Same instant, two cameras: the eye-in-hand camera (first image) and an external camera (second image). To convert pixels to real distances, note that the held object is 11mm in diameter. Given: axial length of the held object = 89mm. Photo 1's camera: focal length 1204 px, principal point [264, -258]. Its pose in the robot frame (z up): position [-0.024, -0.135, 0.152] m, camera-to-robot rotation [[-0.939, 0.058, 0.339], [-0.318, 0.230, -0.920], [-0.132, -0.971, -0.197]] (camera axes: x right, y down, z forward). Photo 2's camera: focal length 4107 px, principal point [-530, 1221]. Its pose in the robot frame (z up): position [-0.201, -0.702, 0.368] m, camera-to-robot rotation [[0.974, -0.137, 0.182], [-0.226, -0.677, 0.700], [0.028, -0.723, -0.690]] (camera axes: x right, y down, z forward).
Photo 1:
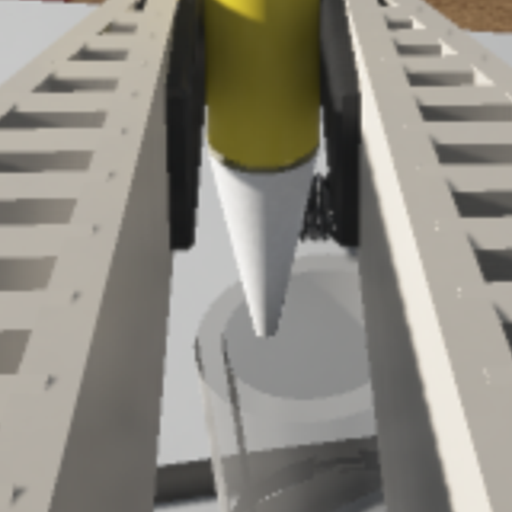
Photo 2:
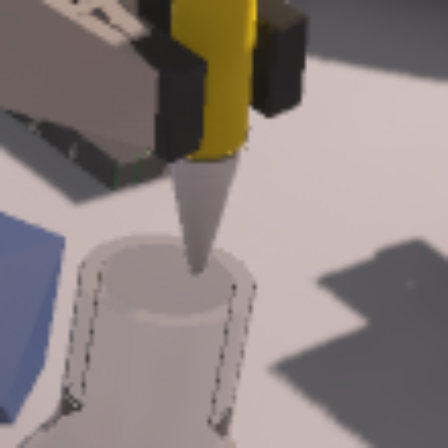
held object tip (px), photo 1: [266, 330]
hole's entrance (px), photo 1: [315, 329]
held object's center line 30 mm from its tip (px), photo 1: [262, 54]
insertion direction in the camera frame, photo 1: [0.13, 0.97, 0.20]
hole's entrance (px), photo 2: [167, 279]
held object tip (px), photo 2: [197, 269]
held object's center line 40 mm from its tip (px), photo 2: [213, 14]
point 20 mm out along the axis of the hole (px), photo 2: [188, 149]
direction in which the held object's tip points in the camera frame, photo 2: [0.07, 0.68, 0.73]
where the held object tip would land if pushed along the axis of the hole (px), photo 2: [196, 271]
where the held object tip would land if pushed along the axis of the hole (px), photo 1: [266, 332]

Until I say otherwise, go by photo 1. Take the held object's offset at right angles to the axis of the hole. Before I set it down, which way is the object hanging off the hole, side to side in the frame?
Left

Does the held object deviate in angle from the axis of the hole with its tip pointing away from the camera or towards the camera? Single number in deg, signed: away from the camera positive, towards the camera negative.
1

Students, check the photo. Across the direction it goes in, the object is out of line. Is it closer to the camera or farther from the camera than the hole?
Farther

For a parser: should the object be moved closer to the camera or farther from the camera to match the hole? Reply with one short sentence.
It should be moved closer to the camera.

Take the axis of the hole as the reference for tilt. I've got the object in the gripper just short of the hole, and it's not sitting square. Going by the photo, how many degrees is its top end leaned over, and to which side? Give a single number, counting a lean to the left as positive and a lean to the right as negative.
-7°
